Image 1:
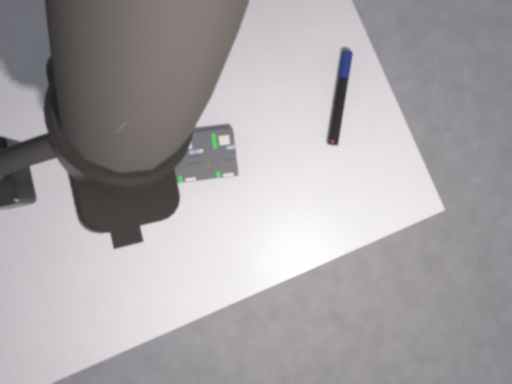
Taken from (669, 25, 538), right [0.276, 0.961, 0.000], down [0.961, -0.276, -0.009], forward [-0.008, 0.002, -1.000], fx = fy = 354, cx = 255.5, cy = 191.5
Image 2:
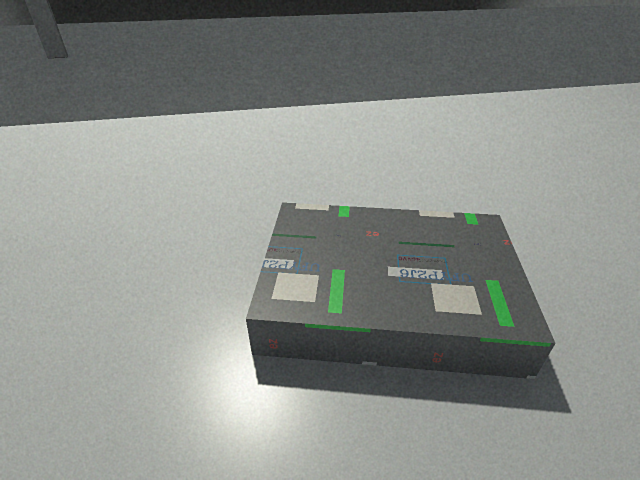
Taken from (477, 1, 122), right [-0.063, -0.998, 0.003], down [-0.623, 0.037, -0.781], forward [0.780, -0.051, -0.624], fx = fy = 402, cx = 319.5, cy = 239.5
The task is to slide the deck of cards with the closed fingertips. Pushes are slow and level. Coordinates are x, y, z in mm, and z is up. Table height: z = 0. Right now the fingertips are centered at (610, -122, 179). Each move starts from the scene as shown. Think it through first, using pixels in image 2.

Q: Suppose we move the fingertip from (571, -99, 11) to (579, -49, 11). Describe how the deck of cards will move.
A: Center of mass: (389, 277)
Path: (573, 306) to (433, 296)
Looking along the push, its line passes 10 mm left of the center of mass.
Pushing on the left turns it clockwise.
Answer: It slides, and turns clockwise by about 5° (seen from above).

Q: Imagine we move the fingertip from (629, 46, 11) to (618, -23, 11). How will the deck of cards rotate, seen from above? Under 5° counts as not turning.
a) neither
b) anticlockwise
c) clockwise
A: Center of mass: (389, 277)
Path: (201, 227) to (351, 236)
Looking along the push, its line passes 24 mm left of the center of mass.
Pushing on the left turns it clockwise.
Answer: c

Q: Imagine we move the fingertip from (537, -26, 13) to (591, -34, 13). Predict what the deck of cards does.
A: Center of mass: (389, 277)
Path: (397, 401) to (390, 272)
The line of the push goes through the center of mass.
That leaves almost no lever to turn it.
Answer: It slides along with almost no turn.

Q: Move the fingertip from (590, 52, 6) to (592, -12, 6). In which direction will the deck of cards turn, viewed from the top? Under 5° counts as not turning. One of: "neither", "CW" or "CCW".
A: Center of mass: (389, 277)
Path: (171, 295) to (332, 286)
The line of the push goes through the center of mass.
That leaves almost no lever to turn it.
Answer: neither
